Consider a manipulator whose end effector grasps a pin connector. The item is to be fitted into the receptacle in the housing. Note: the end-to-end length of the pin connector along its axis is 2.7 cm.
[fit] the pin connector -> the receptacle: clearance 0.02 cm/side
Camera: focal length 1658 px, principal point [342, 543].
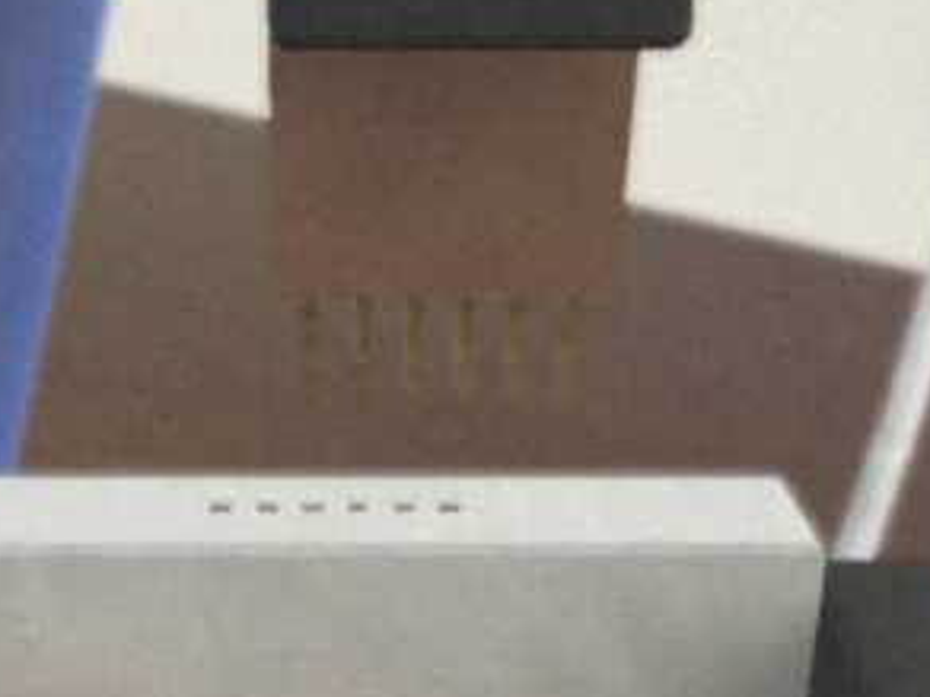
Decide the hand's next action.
Tilt the pin connector's back end 8 degrees further from the camera, pivoting on its tip. Turn it 2 degrees clockwise, as seen from its back end. Move the pin connector 5.3 mm to the left and 5.9 mm further from the camera. Then guide it straight in.
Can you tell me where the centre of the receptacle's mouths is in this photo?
[334, 506]
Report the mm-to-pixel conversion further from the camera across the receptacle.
7.3
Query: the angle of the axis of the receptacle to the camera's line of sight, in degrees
66
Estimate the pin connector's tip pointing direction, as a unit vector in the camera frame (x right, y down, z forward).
[0.00, 0.84, 0.54]
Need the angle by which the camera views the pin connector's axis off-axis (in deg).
62
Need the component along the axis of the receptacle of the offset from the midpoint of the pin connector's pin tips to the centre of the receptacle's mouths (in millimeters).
8.8
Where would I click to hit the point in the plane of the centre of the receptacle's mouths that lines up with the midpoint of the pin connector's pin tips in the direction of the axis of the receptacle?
[433, 553]
